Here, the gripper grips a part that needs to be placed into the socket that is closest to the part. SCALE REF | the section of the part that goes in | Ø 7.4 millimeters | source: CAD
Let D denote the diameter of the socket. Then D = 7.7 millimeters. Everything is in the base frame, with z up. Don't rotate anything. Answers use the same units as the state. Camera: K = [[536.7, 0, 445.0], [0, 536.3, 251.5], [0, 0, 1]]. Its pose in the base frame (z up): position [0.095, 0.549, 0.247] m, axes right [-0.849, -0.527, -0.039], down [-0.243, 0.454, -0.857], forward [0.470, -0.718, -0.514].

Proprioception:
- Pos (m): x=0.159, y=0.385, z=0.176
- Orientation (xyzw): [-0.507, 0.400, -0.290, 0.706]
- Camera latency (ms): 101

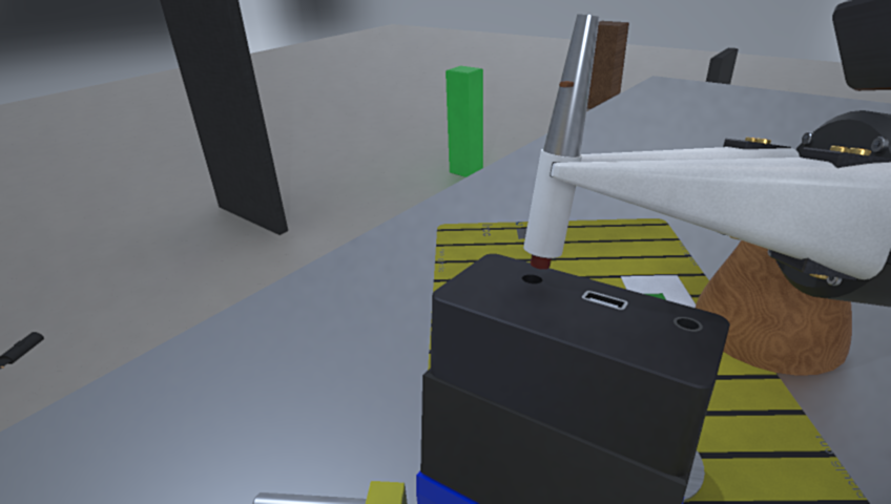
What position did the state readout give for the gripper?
x=0.159, y=0.385, z=0.176

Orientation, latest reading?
[-0.507, 0.400, -0.290, 0.706]

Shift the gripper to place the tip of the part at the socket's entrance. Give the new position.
x=0.160, y=0.388, z=0.171

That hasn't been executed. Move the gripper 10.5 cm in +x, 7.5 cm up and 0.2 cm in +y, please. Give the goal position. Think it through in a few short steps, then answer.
Now at x=0.159, y=0.385, z=0.176
Move by x=0.105, y=0.002, z=0.075
x: 0.159 + 0.105 = 0.264
y: 0.385 + 0.002 = 0.387
z: 0.176 + 0.075 = 0.251
Answer: x=0.264, y=0.387, z=0.251
